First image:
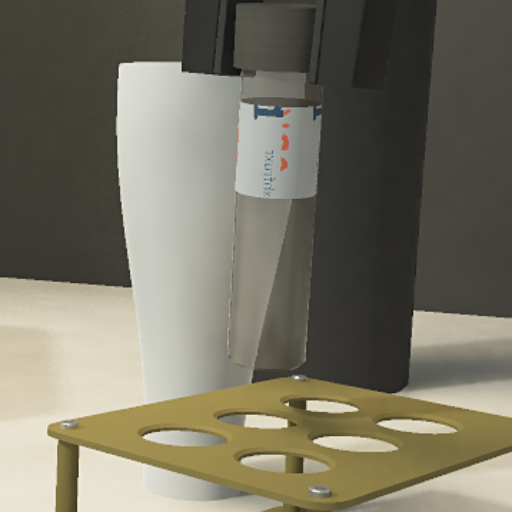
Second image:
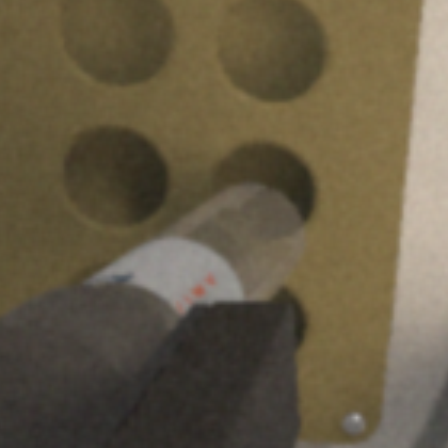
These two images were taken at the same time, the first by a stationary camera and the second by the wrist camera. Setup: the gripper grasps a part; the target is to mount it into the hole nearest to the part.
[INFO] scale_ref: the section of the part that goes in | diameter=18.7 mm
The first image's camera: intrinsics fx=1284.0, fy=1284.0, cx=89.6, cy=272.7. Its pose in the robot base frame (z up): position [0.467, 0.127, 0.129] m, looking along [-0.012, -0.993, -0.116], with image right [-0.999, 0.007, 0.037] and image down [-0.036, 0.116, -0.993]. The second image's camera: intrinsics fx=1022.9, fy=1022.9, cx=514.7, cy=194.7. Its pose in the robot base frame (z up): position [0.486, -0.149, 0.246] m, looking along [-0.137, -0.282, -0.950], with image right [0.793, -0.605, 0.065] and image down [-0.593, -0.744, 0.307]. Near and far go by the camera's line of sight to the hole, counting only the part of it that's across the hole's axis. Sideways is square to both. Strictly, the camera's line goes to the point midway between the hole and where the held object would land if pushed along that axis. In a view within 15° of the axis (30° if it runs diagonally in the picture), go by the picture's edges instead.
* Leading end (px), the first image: x=265, y=360
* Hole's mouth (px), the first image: x=257, y=417
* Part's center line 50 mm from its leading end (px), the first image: x=277, y=155
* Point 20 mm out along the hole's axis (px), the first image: x=262, y=335
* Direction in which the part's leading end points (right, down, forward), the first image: [-0.02, 0.97, 0.25]
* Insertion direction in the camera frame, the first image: [-0.04, 0.99, 0.12]
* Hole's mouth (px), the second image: x=263, y=194
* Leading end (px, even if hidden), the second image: x=253, y=235
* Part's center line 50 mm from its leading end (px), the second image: x=154, y=325
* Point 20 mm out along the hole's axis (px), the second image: x=243, y=230
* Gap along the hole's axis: 13 mm
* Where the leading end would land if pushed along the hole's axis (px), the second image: x=266, y=210
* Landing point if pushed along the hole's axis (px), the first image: x=262, y=415
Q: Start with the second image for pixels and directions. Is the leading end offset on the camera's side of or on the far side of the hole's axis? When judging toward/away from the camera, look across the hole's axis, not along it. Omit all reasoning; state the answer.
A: Far side
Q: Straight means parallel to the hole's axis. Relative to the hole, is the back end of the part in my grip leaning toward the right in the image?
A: No
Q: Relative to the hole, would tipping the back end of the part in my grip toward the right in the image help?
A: Yes
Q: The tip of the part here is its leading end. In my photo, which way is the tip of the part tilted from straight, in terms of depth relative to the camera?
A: Away from the camera
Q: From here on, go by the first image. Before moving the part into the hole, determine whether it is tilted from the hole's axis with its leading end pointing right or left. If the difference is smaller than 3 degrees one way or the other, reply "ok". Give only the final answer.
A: ok
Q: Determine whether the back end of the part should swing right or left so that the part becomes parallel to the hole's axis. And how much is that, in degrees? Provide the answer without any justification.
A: 0 degrees
